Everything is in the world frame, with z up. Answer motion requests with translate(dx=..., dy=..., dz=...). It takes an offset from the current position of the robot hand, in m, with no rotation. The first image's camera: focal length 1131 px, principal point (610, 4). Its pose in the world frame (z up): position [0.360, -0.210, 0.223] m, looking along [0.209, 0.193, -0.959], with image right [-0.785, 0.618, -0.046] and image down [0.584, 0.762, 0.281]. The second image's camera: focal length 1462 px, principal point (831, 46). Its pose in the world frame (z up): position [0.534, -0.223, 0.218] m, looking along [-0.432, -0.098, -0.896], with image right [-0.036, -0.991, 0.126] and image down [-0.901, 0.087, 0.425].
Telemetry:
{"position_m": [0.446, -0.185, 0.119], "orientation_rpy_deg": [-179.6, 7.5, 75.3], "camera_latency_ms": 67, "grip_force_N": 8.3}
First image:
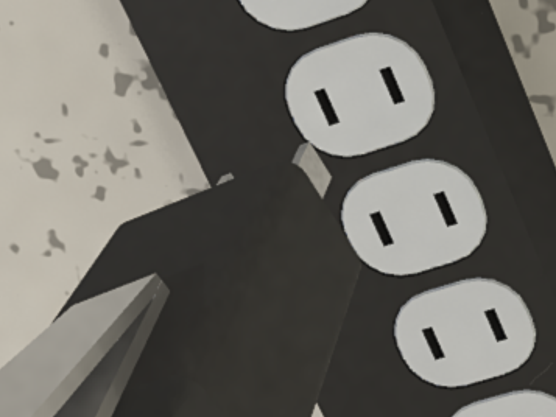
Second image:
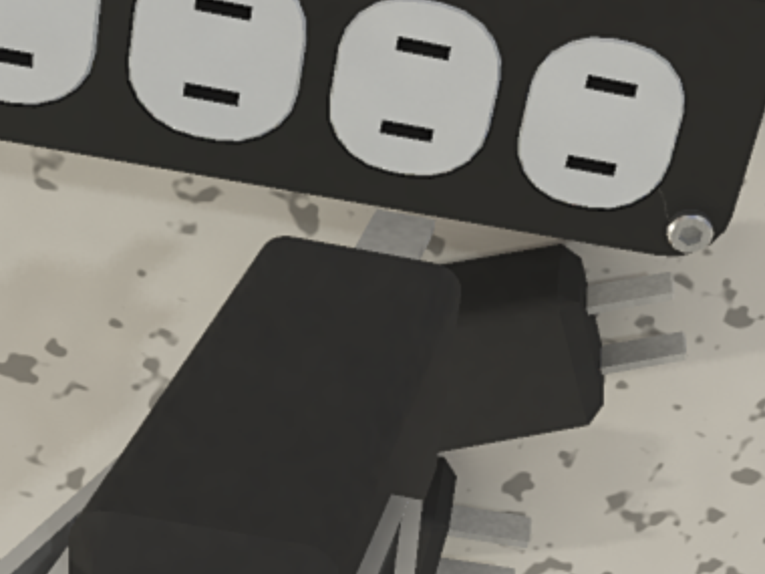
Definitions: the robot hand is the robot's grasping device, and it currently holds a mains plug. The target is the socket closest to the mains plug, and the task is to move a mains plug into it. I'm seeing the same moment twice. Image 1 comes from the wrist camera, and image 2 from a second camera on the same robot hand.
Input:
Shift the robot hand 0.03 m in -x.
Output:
translate(dx=-0.030, dy=0.000, dz=0.000)
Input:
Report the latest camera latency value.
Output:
67 ms
